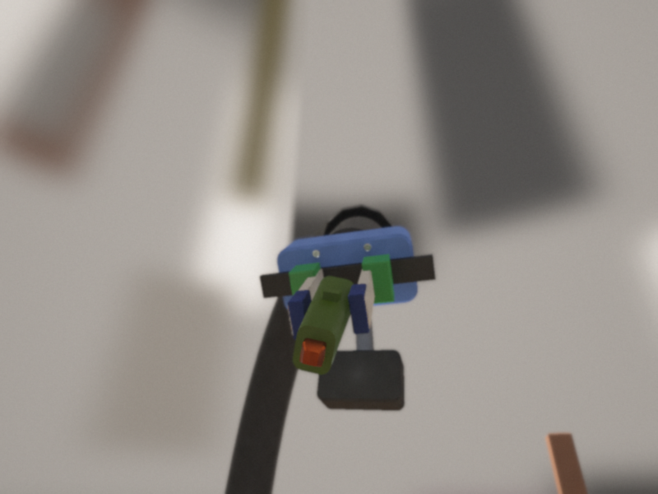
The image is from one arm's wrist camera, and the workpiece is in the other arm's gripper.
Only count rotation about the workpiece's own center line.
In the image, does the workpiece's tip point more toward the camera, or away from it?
toward

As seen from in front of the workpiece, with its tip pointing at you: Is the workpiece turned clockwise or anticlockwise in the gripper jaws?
clockwise

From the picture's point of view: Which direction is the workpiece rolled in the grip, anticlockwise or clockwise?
clockwise

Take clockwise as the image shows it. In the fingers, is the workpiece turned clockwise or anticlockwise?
clockwise
